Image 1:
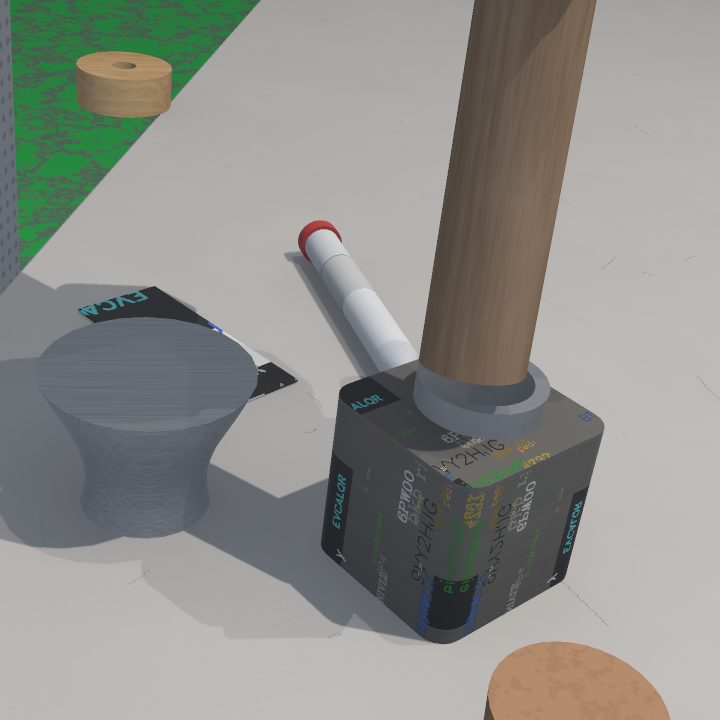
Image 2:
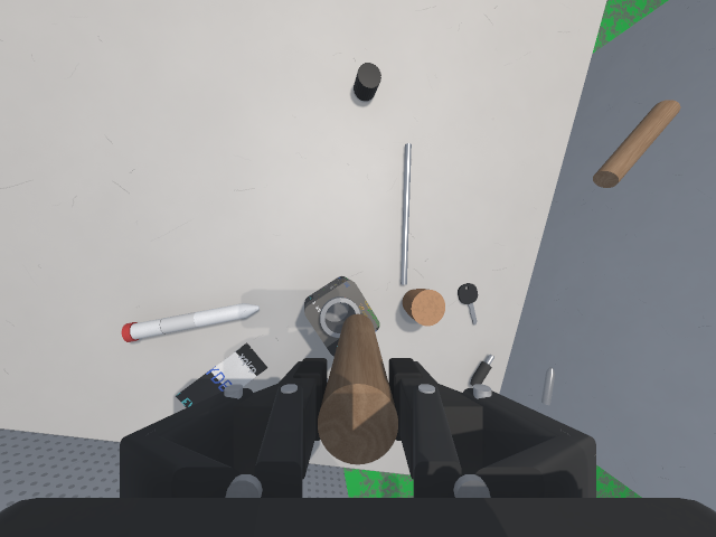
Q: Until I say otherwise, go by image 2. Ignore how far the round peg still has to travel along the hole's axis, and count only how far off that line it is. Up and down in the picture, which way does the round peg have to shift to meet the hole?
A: Up
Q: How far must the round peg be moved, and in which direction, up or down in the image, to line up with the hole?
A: 7.2 mm up
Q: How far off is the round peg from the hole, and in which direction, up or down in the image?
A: 7.2 mm down
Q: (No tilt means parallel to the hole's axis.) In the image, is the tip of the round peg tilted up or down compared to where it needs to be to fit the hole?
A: down
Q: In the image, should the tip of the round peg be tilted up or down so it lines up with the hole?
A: up
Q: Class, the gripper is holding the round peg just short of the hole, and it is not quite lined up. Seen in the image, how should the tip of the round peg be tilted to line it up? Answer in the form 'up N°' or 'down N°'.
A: up 3°
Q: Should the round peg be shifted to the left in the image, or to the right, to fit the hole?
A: It should be shifted to the left.
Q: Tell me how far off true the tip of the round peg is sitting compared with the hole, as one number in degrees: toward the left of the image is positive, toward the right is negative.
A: -11°
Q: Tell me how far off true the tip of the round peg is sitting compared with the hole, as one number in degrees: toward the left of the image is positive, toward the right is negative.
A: -11°
